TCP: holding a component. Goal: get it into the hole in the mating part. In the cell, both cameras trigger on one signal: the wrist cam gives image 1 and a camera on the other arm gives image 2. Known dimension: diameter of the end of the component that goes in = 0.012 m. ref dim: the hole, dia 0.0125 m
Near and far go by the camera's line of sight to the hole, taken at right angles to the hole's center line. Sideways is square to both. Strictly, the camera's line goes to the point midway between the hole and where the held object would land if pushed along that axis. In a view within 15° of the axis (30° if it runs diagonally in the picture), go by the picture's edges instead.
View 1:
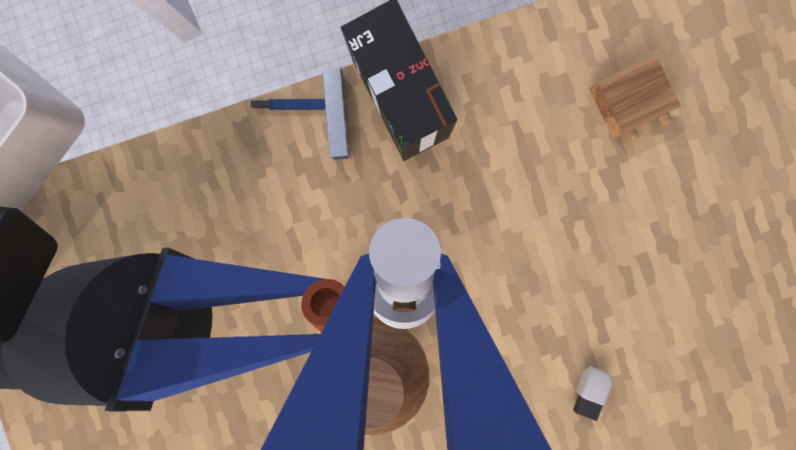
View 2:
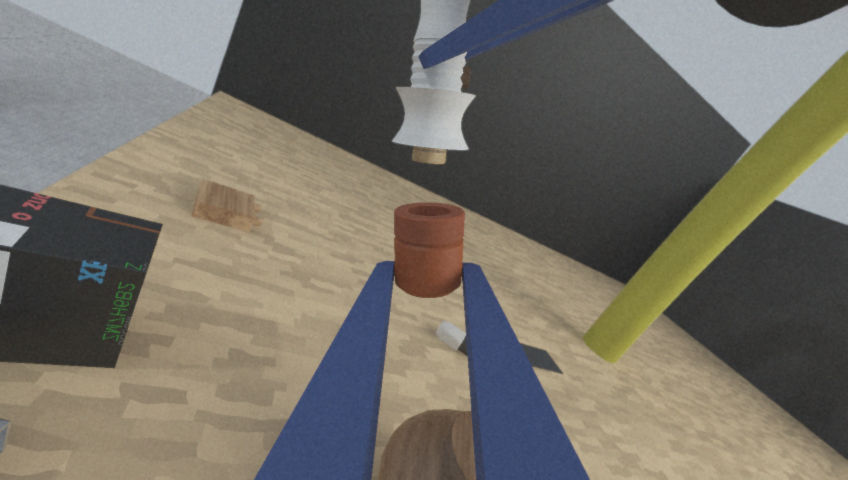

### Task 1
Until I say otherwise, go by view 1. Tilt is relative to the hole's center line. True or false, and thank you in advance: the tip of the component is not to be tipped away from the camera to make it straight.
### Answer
True
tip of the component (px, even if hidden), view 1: (403, 294)
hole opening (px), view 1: (325, 301)
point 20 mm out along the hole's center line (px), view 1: (314, 287)
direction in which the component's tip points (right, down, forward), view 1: [0.01, 0.38, 0.92]
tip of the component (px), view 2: (428, 161)
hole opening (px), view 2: (429, 210)
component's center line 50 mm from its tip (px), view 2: (444, 5)
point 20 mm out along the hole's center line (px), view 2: (431, 138)
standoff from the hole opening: 10 mm
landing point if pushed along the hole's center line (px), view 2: (428, 188)
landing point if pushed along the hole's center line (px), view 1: (403, 301)

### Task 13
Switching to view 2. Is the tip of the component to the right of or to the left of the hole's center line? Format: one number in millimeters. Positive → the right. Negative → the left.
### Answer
-1

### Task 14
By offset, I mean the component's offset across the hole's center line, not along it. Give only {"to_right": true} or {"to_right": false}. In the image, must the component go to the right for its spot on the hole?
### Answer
{"to_right": true}
